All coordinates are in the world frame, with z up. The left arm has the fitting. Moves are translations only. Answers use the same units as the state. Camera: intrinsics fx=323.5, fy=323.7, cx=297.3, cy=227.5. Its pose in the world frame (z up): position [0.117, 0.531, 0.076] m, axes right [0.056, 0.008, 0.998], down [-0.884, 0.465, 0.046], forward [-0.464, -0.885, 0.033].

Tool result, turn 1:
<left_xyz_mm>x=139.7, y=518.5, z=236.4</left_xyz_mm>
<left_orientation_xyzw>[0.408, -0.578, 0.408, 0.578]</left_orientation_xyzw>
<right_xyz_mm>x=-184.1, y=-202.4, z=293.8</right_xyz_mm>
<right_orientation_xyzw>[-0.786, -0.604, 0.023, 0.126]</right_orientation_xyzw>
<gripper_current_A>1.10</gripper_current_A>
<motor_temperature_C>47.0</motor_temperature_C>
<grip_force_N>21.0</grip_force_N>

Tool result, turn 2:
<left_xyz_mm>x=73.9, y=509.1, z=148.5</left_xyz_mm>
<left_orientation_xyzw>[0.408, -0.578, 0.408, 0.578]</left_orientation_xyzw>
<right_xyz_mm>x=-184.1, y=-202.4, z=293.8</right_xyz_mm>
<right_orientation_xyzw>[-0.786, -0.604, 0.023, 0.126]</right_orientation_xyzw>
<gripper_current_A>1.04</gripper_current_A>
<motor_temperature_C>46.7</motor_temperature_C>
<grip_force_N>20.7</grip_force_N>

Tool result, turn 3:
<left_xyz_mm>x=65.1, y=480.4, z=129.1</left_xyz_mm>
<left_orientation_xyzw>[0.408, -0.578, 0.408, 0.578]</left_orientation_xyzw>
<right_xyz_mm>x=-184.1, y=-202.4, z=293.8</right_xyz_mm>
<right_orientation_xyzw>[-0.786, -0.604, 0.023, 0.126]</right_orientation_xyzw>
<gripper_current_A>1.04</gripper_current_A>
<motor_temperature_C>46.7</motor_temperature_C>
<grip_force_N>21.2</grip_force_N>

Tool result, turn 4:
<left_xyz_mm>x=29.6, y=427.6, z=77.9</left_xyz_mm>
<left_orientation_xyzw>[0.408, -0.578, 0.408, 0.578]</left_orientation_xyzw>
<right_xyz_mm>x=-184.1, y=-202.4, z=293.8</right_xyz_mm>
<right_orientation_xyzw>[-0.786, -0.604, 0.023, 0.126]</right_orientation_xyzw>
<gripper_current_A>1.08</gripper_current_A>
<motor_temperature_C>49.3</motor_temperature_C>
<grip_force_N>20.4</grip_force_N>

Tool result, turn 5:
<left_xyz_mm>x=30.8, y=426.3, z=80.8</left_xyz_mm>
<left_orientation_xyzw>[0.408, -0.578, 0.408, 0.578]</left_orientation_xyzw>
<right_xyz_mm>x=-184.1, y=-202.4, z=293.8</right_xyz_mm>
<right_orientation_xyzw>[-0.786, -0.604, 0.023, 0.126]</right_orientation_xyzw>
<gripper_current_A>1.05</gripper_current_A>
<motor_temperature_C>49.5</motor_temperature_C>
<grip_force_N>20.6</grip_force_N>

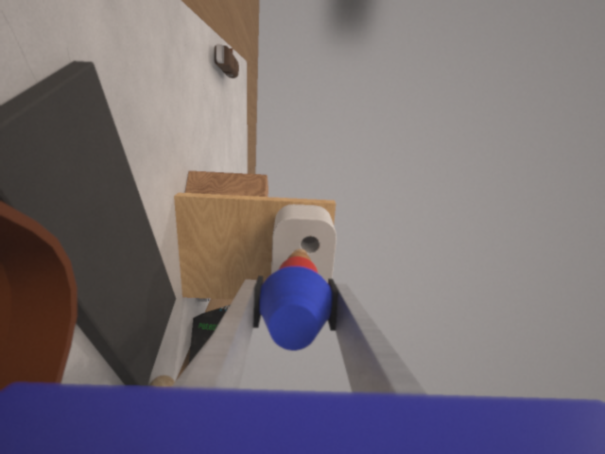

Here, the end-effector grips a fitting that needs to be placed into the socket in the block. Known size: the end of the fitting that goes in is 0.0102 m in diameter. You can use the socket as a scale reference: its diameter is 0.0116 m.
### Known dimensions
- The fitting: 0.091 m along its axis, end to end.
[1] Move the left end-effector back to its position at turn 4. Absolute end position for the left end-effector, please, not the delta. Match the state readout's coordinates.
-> x=29.6, y=427.6, z=77.9
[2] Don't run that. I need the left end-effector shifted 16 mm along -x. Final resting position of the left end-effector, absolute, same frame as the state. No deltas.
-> x=14.8, y=426.3, z=80.8
